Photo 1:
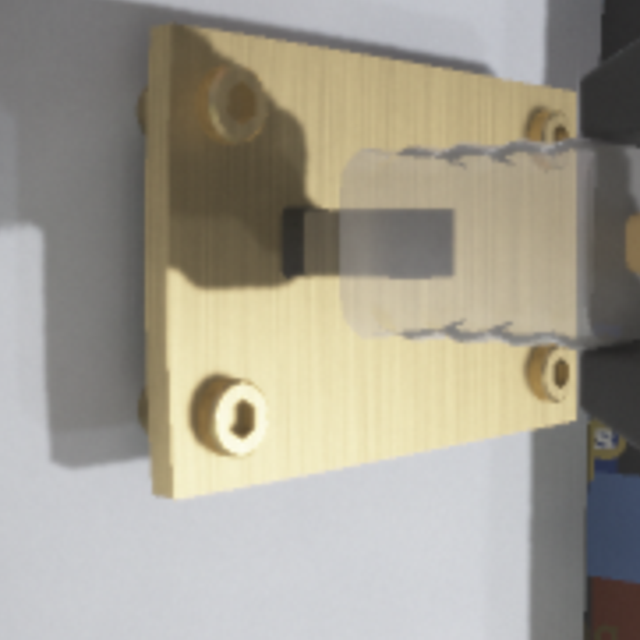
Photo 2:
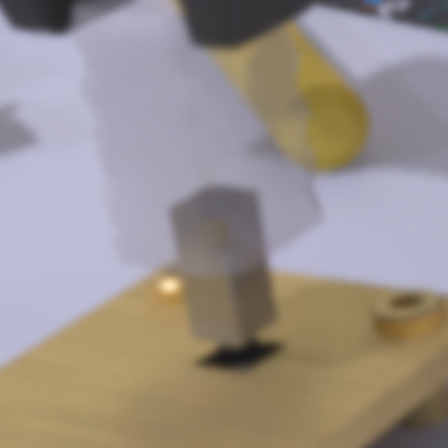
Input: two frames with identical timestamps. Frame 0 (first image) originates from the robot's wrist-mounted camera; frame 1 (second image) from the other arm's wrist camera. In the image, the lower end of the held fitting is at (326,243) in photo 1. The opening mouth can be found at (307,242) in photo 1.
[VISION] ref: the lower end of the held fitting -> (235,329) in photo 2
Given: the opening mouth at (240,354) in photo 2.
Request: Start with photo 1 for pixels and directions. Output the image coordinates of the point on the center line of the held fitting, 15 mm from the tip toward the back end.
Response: (474,243)

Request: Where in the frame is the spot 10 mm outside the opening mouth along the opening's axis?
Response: (400,242)

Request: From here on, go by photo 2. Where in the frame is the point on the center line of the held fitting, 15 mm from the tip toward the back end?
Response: (205,152)

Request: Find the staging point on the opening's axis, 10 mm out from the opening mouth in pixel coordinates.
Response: (220,237)

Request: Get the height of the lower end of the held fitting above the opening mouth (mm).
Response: 2.1

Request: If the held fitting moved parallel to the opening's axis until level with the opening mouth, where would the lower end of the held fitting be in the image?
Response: (239,354)

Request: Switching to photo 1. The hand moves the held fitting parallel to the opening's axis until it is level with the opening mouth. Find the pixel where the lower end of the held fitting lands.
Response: (307,243)

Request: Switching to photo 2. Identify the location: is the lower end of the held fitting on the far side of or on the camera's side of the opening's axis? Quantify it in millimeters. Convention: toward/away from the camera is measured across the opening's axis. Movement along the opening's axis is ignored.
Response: 0.0 mm

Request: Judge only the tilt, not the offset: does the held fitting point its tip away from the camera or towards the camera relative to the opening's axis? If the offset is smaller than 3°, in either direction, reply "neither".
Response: neither

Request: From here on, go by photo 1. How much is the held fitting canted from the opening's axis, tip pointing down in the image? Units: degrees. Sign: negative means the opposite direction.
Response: 0.0
